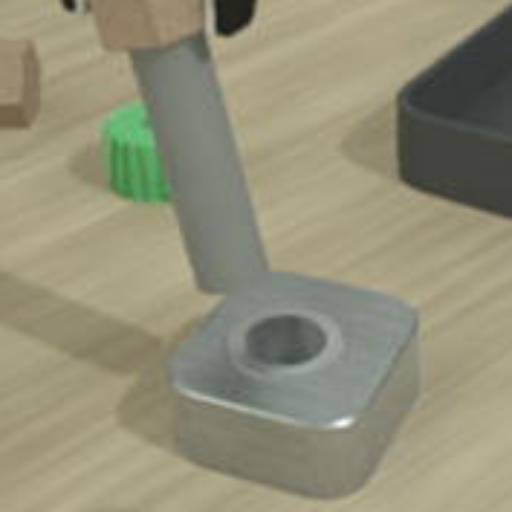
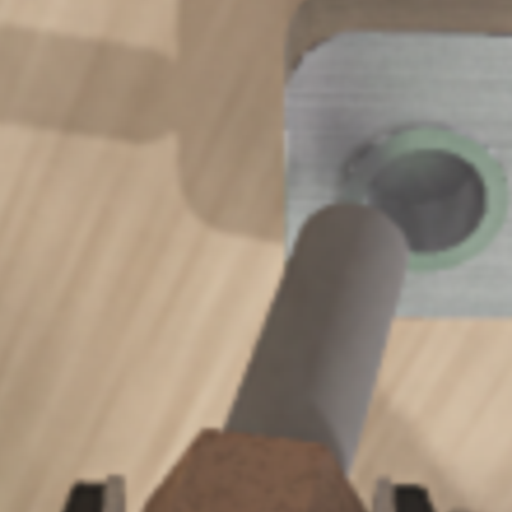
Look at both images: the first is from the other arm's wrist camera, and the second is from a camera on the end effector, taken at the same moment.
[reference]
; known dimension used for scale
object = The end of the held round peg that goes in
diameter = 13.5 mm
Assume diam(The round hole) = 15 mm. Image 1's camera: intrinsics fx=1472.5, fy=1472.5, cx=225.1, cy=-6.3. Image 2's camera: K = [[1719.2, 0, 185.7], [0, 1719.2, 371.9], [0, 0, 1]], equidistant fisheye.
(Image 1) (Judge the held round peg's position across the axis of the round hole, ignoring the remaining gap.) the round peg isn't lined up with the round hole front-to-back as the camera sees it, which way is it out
back, away from the camera

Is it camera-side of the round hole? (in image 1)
No.

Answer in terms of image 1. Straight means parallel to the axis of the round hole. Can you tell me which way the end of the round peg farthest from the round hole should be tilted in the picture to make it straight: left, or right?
Right

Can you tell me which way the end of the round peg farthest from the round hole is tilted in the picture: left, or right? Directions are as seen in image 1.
Left

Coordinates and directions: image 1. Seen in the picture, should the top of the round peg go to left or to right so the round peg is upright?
right

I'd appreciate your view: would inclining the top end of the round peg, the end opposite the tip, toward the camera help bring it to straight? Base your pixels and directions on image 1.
Yes

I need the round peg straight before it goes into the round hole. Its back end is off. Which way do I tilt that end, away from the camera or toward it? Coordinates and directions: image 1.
Toward the camera.

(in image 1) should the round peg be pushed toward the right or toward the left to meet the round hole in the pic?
toward the right
